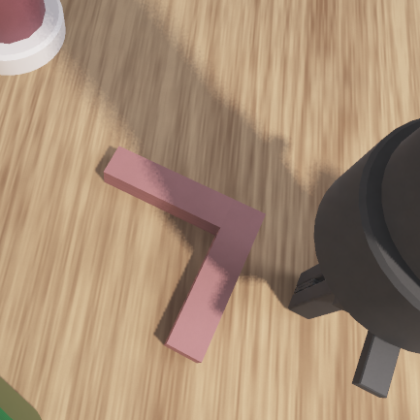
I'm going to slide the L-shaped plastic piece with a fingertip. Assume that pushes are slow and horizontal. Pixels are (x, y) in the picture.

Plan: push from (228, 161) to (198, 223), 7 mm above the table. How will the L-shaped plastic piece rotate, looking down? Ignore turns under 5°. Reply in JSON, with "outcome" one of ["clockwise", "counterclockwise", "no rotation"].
{"outcome": "no rotation"}
